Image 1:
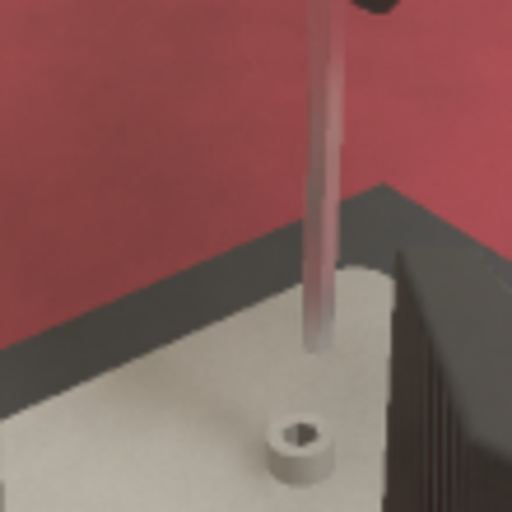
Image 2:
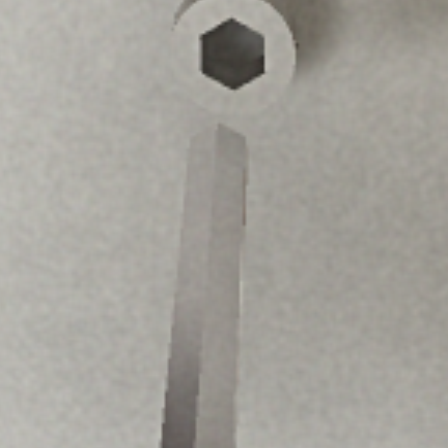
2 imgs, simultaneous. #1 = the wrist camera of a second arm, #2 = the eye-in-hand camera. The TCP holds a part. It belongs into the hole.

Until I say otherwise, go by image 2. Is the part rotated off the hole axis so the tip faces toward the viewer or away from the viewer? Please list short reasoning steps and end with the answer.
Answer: If it were straight, the part would be seen about 18° from end-on
It's seen about 22° from end-on
Its tail end leans 22 - 18 = 4° away from the viewer, so its tip points toward the viewer
=> Toward
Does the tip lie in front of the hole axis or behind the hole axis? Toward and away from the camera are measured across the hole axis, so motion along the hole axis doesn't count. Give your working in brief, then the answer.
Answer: Image 2: tip at (218, 151), hole at (232, 54)
Image 1: tip at (317, 347), hole at (300, 434)
Let g be the gap along the axis, d the offset away from image 2's camera, and s the offset to the right in image 2
s ≈ 0.1 mm
In image 2 it looks 6.0 mm out along the axis: 0.27 g + 0.96 d = 6.0
In image 1 it looks 10.5 mm out along the axis: 0.77 g + 0.27 d + 0.58 s = 10.5
Solving: g = 12.6 mm, d = 2.7 mm
=> Behind
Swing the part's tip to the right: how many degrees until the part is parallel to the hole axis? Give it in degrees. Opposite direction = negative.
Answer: +2
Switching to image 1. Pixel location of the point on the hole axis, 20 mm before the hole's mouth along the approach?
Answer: (295, 303)
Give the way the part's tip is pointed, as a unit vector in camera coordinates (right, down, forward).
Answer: [0.02, 0.81, 0.58]
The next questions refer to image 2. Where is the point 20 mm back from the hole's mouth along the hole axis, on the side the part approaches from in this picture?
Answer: (218, 146)
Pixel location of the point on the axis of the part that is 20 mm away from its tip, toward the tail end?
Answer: (209, 288)
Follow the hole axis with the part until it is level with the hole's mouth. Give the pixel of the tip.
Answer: (227, 93)
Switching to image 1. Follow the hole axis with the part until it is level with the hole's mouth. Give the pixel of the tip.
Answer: (319, 427)
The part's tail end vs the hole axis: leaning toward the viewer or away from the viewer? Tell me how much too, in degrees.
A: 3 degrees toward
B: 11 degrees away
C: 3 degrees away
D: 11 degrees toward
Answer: C
